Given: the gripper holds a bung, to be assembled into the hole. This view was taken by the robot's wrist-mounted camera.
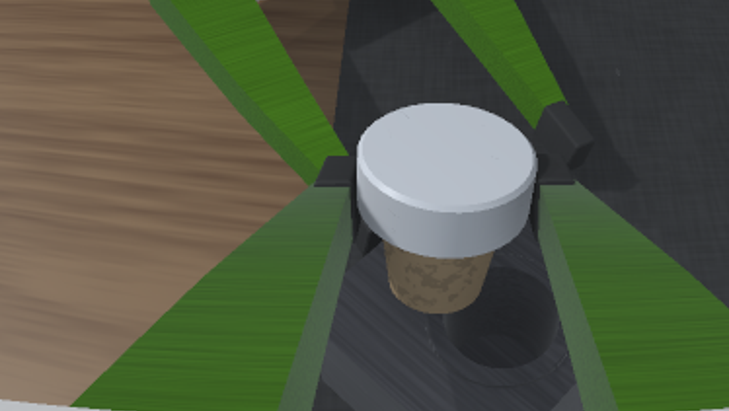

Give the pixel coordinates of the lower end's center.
(435, 279)
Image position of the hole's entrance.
(501, 316)
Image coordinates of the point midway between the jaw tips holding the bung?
(444, 183)
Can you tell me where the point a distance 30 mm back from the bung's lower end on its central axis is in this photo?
(444, 183)
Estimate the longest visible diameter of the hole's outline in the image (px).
116 px
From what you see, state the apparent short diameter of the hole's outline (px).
101 px
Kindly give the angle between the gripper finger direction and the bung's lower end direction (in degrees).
71°
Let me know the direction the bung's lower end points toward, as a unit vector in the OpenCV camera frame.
[-0.09, 0.81, 0.59]
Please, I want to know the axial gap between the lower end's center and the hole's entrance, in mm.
4.0 mm
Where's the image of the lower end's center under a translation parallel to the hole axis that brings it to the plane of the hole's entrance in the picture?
(435, 287)
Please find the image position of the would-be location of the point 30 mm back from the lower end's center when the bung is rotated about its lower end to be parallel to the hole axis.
(432, 207)
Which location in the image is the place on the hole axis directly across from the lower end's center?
(502, 308)
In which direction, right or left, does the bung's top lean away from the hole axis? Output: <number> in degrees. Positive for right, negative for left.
4
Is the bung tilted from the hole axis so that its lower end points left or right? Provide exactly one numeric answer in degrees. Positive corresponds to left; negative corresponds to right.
4
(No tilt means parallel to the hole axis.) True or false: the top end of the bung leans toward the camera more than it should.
False
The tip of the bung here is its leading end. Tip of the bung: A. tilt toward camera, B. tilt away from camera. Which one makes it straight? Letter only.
B
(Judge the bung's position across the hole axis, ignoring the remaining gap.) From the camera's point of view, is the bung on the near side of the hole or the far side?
The far side.
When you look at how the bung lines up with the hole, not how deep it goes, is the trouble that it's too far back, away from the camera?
Yes
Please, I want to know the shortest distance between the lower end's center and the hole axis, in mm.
17.9 mm
